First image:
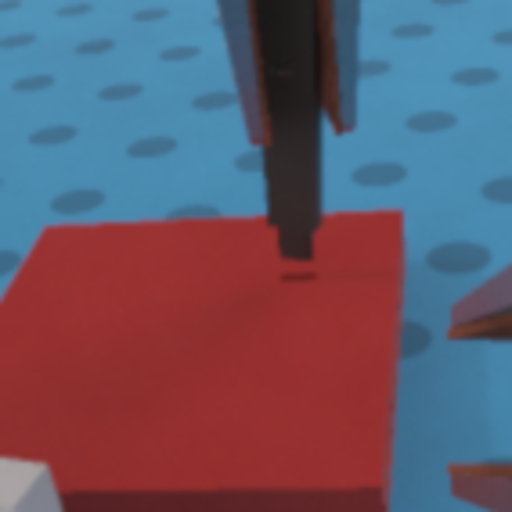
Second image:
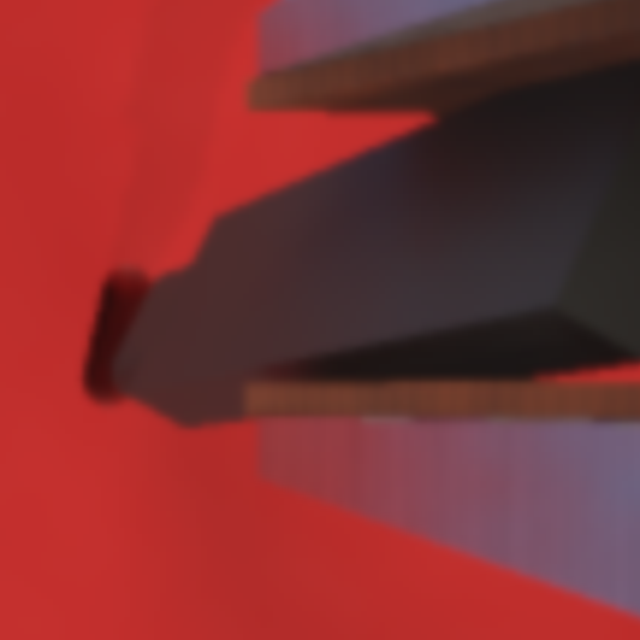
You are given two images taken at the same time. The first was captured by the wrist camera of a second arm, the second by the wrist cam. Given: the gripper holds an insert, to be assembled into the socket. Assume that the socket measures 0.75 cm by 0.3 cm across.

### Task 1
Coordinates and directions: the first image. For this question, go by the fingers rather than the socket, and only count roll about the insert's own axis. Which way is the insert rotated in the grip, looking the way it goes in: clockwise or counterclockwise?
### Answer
clockwise
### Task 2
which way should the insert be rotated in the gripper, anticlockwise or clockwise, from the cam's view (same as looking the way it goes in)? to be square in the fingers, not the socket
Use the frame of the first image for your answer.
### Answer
anticlockwise
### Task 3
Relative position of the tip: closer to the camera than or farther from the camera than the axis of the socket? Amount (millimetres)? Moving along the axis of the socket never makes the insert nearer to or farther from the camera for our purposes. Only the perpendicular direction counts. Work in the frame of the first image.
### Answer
Closer, 0.1 mm
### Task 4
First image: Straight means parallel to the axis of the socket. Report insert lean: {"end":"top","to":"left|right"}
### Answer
{"end":"top","to":"right"}
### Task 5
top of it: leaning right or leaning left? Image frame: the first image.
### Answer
right
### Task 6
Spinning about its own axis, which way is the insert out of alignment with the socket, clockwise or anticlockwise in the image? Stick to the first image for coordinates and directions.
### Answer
It's out clockwise.
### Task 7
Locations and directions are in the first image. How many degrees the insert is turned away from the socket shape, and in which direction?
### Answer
15° clockwise
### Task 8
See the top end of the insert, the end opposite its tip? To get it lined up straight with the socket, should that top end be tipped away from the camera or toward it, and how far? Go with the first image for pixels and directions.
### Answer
Toward the camera, 4 degrees.
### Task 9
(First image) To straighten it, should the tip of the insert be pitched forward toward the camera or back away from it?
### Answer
The tip should be pitched back away from the camera.
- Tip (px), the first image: (296, 257)
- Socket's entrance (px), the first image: (298, 277)
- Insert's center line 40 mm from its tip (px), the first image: (288, 47)
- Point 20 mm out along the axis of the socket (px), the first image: (287, 183)
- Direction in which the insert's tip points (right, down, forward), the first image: [0.02, 0.83, 0.55]
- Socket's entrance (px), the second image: (118, 336)
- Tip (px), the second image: (154, 335)
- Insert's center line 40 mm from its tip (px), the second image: (503, 233)
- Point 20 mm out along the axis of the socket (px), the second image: (290, 330)
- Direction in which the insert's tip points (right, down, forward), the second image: [-0.25, 0.08, 0.97]
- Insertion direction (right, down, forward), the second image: [-0.32, 0.00, 0.95]
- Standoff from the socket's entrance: 4.4 mm
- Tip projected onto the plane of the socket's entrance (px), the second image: (120, 336)
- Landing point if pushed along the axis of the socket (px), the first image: (298, 277)
